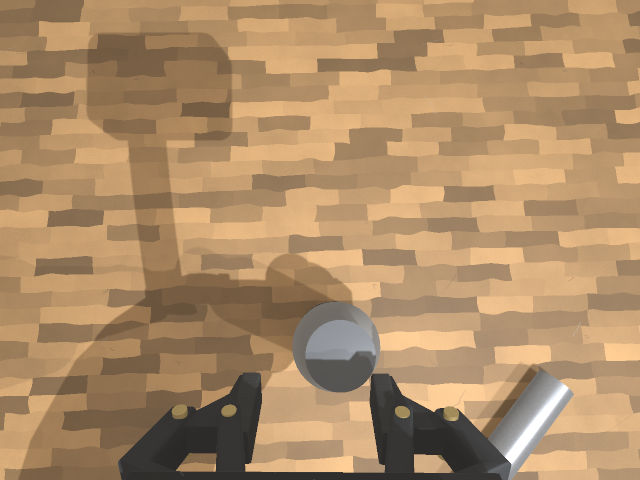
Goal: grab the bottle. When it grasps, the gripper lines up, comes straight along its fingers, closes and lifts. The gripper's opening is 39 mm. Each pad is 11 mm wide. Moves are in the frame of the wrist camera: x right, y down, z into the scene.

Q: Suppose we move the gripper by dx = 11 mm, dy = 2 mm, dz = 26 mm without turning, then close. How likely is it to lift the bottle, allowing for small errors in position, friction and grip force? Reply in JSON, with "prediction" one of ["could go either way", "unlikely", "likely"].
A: {"prediction": "likely"}

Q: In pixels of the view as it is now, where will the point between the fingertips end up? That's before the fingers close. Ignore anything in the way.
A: (343, 370)
